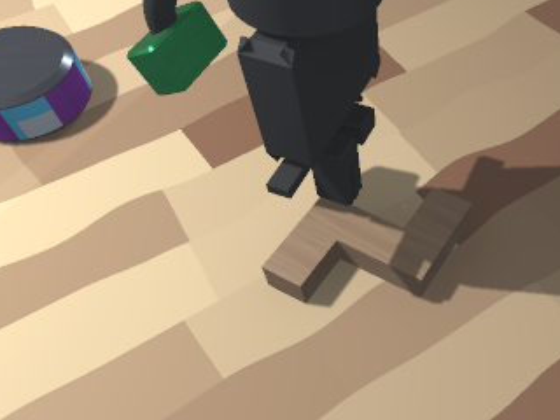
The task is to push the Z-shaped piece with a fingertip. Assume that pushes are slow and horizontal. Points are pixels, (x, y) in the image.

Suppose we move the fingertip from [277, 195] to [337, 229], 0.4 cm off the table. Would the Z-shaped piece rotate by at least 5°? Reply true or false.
false

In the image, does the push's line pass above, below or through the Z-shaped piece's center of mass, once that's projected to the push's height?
Through it

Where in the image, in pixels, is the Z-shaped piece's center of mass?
[371, 243]

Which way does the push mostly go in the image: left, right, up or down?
right
